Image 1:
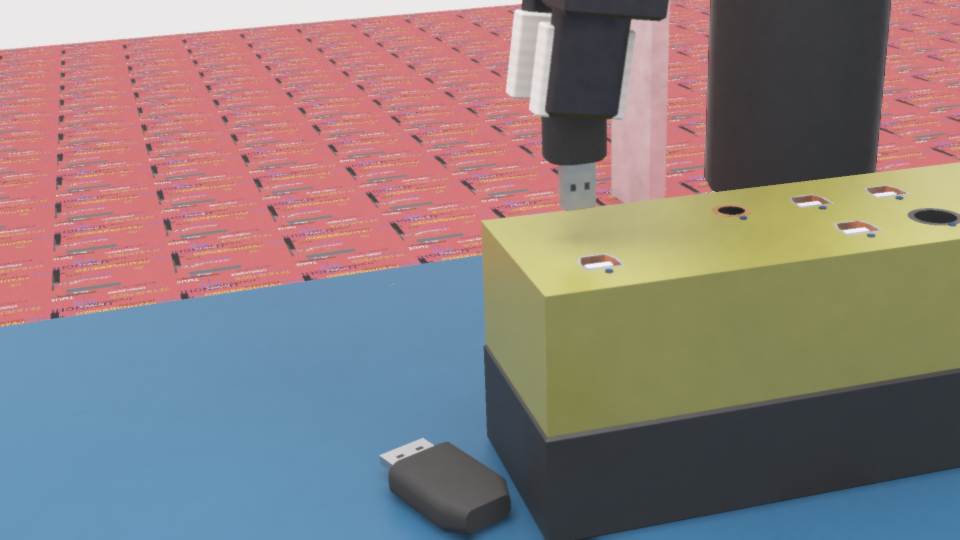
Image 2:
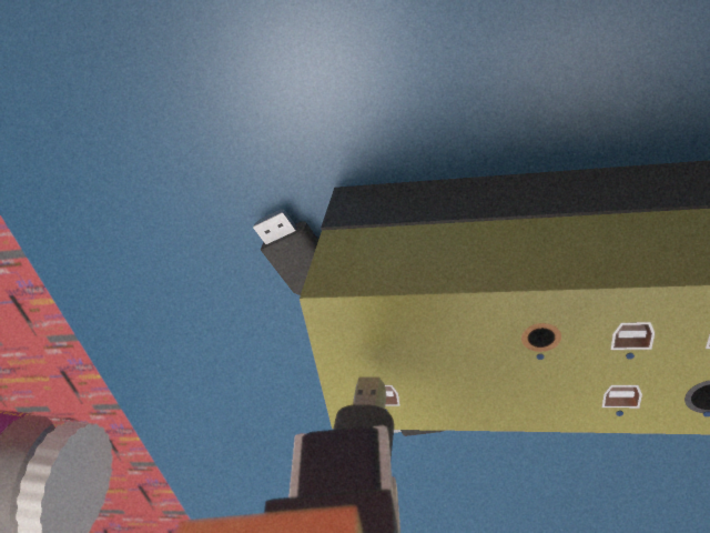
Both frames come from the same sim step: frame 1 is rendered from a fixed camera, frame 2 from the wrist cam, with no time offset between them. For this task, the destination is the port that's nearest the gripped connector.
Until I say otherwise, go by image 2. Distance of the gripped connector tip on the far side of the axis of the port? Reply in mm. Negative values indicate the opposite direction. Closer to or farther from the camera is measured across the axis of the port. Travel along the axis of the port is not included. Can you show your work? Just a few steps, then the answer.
Image 2: tip at [371, 385], port at [382, 395]
Image 1: tip at [575, 204], port at [598, 261]
Let g be the gap along the axis, d the offset away from image 2's camera, and s the offset to the right in image 2
s ≈ -3.6 mm
In image 2 it looks -2.3 mm out along the axis: 0.75 g + 0.66 d + 0.01 s = -2.3
In image 1 it looks 13.8 mm out along the axis: 0.93 g - 0.36 d + 0.05 s = 13.8
Solving: g = 9.5 mm, d = -14.2 mm
So: -14.2
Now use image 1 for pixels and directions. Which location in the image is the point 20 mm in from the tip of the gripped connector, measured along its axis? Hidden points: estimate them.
[573, 124]
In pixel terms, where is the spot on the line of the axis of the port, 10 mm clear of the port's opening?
[598, 221]
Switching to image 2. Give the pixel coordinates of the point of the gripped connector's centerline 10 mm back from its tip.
[366, 414]
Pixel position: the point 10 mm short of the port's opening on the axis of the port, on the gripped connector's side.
[379, 421]
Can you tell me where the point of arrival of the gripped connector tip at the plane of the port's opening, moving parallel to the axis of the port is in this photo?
[374, 360]
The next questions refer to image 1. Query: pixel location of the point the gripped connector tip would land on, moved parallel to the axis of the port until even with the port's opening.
[575, 241]
